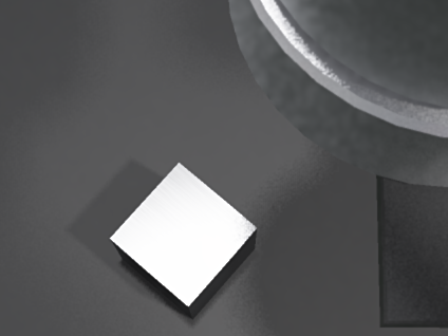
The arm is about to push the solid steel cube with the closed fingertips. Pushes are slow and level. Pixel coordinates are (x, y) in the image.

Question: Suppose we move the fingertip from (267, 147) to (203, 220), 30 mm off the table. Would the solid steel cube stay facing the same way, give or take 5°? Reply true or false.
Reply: true
